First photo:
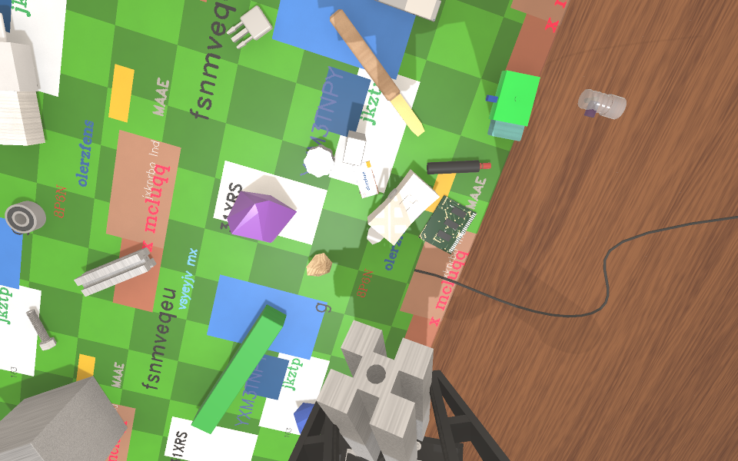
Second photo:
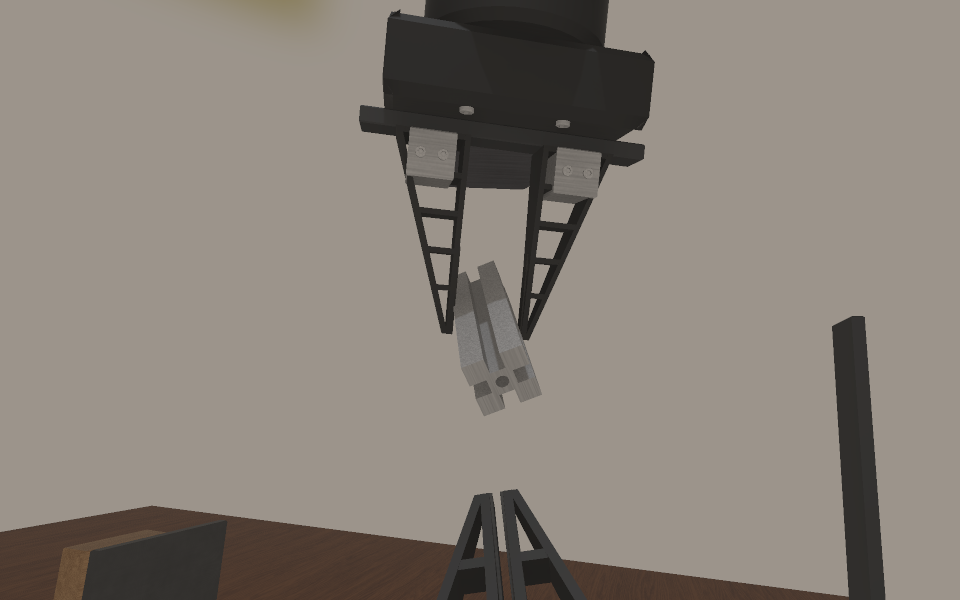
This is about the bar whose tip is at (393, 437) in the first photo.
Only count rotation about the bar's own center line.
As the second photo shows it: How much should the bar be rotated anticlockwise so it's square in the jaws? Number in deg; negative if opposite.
-29.2

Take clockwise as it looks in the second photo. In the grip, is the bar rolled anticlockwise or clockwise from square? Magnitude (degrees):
29.2° anticlockwise

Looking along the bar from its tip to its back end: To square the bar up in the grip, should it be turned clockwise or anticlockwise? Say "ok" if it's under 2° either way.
Clockwise
